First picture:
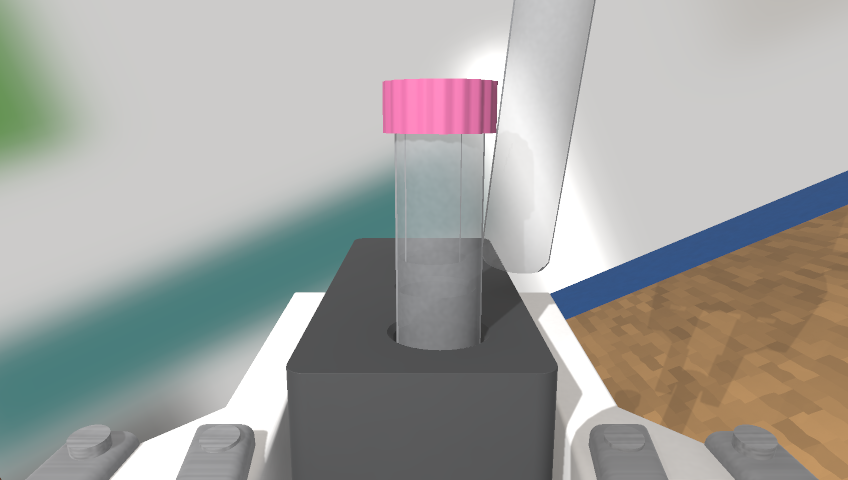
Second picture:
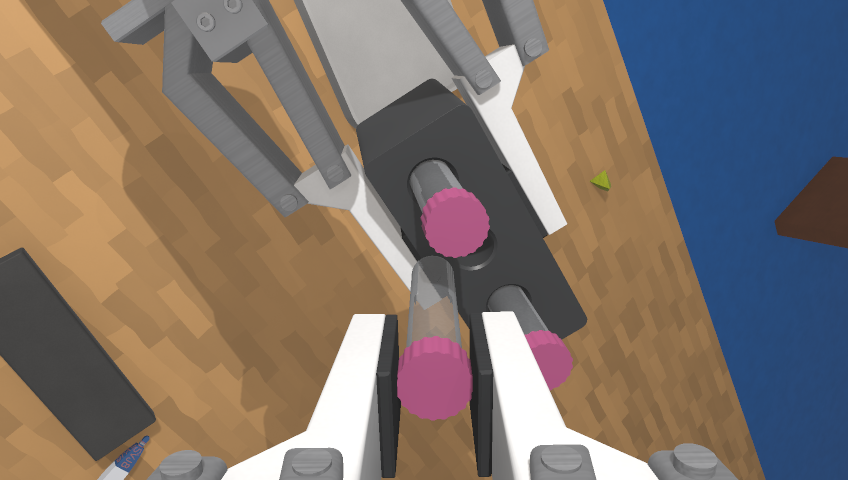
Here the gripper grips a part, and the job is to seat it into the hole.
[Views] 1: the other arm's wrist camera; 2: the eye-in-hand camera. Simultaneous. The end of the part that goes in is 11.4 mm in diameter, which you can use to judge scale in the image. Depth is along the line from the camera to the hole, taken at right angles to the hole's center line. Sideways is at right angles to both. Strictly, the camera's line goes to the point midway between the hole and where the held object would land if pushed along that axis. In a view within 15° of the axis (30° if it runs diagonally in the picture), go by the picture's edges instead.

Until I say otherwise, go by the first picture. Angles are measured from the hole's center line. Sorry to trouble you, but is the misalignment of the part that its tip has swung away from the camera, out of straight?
Yes

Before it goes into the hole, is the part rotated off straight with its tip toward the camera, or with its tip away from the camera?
It's rotated with its tip away from the camera.

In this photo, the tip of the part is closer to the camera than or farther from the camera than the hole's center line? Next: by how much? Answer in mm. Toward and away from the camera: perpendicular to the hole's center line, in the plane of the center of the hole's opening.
0.7 mm closer

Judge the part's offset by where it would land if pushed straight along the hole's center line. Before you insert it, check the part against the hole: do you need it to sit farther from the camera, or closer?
Farther

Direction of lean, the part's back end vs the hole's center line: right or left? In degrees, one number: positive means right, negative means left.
6

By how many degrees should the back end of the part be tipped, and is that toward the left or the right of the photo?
6°, toward the left.

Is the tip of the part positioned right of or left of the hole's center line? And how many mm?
13.1 mm right

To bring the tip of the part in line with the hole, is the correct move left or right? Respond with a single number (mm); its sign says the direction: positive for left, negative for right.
13.1
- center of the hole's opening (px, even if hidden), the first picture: (435, 286)
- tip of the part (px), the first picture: (514, 261)
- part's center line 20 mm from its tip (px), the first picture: (532, 141)
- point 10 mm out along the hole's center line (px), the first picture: (435, 228)
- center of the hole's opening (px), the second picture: (473, 247)
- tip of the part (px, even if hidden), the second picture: (432, 274)
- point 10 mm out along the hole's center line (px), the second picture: (481, 262)
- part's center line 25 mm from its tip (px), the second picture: (433, 312)
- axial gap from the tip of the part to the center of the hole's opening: 4.8 mm
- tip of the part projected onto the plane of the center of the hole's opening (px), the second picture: (429, 266)
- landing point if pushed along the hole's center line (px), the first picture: (513, 289)
